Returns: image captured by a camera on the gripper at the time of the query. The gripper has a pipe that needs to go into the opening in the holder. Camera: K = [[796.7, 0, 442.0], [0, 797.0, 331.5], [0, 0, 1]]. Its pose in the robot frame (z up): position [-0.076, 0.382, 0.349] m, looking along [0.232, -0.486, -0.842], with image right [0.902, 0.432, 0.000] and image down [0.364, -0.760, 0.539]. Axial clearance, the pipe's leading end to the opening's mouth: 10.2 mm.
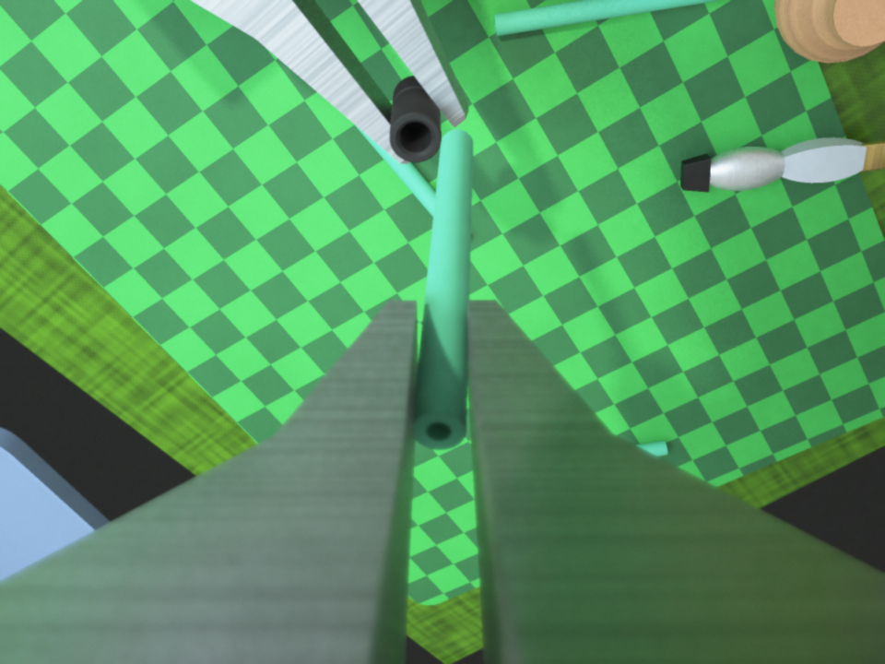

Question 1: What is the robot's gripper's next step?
Swing the pipe's rear end 4 degrees right, pivoting on its tip. Shift the pipe 10.0 mm left and 2.2 mm farther from the camera. Then slide it straight in.

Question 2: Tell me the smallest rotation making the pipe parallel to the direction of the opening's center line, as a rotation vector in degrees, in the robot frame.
[-3, 2, 0]

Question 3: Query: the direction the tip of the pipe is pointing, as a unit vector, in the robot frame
[0.00, 0.09, -1.00]

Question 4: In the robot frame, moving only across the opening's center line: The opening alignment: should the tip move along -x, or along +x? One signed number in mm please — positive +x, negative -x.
-7.9

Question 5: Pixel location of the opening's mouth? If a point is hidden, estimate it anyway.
[415, 138]

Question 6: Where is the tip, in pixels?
[457, 144]

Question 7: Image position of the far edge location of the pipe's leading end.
[457, 159]

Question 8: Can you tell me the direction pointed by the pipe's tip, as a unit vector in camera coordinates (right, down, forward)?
[0.04, -0.60, 0.80]

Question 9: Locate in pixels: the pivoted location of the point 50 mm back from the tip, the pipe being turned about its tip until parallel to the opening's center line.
[466, 250]

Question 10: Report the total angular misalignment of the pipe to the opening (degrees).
4 degrees
